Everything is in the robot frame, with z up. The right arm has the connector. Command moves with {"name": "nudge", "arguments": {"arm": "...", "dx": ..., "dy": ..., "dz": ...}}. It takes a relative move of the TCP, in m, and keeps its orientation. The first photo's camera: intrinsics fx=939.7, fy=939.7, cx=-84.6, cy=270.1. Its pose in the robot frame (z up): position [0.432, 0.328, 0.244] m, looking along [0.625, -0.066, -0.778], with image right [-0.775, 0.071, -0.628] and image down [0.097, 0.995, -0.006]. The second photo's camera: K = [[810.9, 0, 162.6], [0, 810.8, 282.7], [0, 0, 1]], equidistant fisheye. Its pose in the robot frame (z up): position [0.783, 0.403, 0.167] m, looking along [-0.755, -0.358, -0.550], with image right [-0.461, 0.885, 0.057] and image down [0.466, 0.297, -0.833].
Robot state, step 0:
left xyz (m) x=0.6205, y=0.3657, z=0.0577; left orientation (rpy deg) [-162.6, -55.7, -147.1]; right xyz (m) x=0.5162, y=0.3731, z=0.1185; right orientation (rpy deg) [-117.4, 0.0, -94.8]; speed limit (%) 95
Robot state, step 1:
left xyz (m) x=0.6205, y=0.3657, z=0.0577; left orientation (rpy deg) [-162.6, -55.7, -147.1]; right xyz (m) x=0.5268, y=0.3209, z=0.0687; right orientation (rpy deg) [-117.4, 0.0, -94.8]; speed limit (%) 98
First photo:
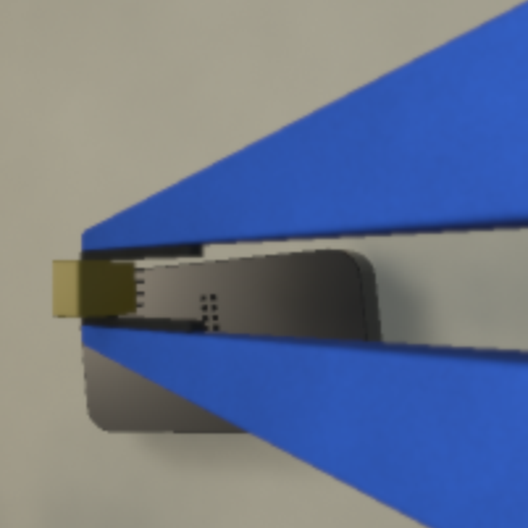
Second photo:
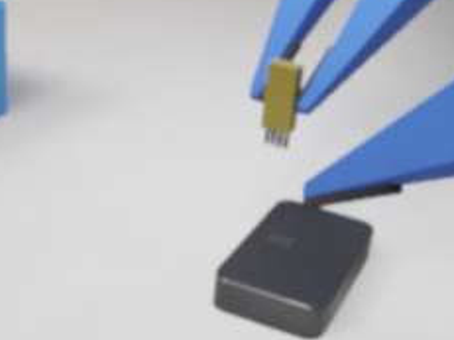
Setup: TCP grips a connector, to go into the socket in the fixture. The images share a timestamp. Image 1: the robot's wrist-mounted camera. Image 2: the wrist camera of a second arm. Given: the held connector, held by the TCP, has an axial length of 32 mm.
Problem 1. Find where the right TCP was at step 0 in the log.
x=0.5162, y=0.3731, z=0.1185
